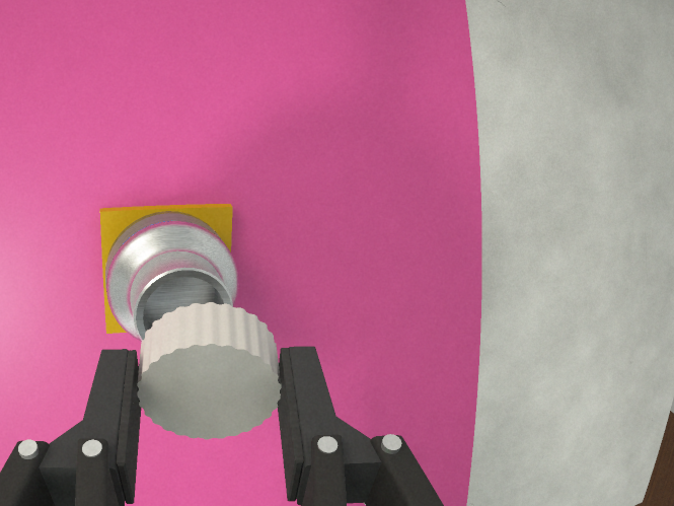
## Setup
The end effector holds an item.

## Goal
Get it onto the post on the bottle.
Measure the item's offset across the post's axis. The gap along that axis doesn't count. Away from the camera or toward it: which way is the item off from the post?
toward
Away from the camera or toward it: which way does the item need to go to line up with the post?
away
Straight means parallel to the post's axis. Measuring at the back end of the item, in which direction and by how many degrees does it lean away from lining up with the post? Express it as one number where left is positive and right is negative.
+15°
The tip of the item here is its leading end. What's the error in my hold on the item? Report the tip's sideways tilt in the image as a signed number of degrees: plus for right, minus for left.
15°
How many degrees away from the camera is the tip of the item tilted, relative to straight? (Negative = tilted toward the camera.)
-14°
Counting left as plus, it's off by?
-2 mm
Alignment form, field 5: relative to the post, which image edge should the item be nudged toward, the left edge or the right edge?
Left edge
